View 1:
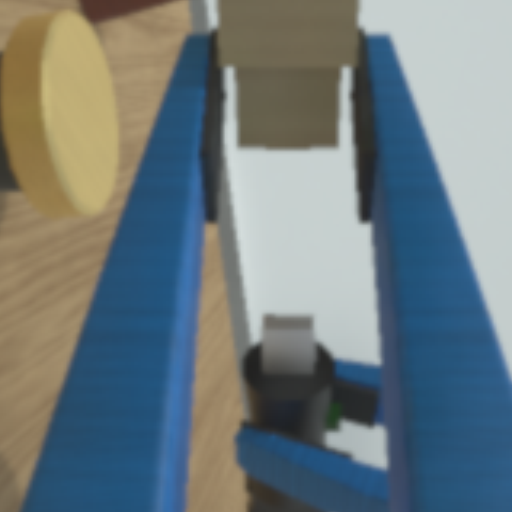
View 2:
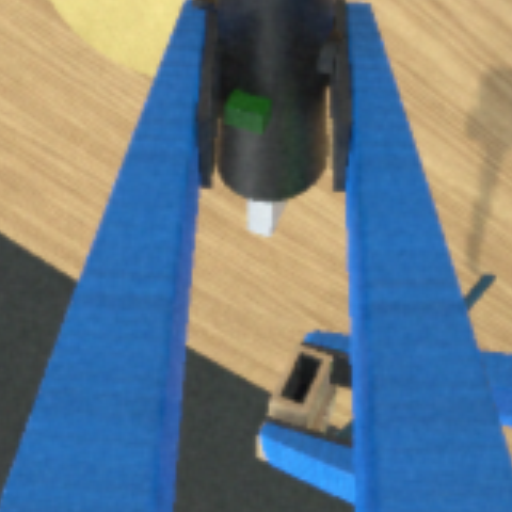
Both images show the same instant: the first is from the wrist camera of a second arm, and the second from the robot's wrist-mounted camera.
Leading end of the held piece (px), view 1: (288, 322)
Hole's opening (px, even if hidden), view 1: (288, 131)
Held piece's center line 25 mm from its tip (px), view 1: (288, 409)
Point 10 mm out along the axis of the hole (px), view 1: (288, 191)
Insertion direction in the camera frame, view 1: [0.00, -0.83, -0.56]
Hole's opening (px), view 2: (301, 378)
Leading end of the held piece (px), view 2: (270, 211)
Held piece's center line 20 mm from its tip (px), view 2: (273, 110)
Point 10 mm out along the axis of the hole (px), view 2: (304, 350)
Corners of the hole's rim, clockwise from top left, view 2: (301, 353), (321, 360), (302, 403), (281, 395)
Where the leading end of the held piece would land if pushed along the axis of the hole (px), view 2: (266, 366)
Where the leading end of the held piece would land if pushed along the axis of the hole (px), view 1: (288, 100)

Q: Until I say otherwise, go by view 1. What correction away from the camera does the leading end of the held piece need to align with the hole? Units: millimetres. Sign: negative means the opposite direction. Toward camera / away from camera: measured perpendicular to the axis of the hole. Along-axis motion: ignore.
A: -6

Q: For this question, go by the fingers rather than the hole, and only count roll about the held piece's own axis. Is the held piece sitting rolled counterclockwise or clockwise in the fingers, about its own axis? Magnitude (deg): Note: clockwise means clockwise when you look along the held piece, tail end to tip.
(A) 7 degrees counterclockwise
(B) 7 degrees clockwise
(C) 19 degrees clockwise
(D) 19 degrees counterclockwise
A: C
